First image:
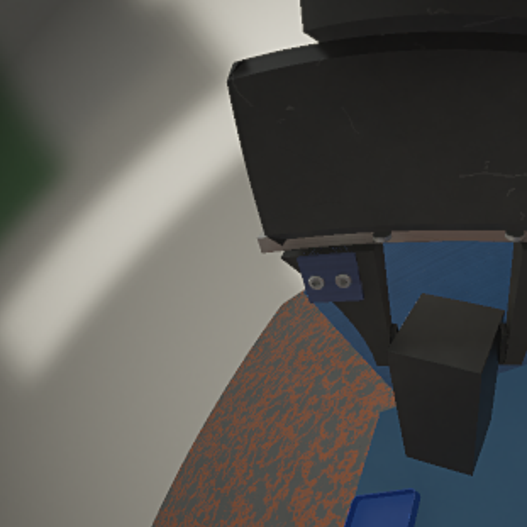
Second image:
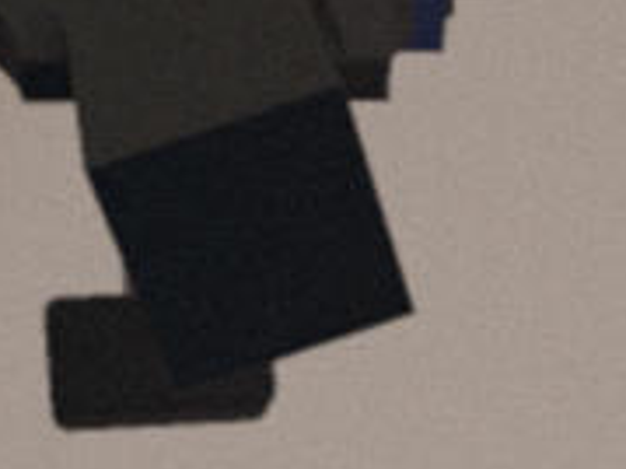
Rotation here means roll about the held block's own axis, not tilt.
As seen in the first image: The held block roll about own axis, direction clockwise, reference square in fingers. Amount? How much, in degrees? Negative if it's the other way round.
18.9
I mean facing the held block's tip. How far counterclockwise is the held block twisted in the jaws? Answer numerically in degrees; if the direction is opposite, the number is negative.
18.9
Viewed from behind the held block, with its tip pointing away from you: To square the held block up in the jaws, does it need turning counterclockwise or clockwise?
Counterclockwise
